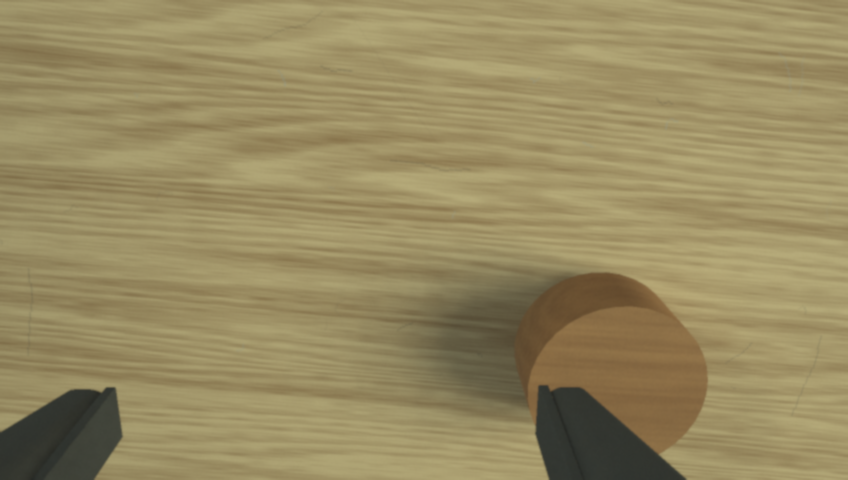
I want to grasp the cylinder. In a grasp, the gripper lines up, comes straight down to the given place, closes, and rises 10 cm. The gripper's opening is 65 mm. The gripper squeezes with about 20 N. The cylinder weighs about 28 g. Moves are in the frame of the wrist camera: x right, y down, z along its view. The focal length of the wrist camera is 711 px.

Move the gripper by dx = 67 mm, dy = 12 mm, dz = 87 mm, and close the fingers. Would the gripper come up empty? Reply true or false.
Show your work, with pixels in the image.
Open fingertips: (493, 377) and (724, 376)
Their height above the table: 18 mm
Way in: clear.
The fingers overlap it by 8 mm from their tips.
Width at the pads: 47 mm
Once gripped, the pads press on it head-on.
Weight: about 28 g
Center of mass: (605, 367), 1 mm horizontally from the middle of where it's gripped
The pads can hold that.
Answer: false
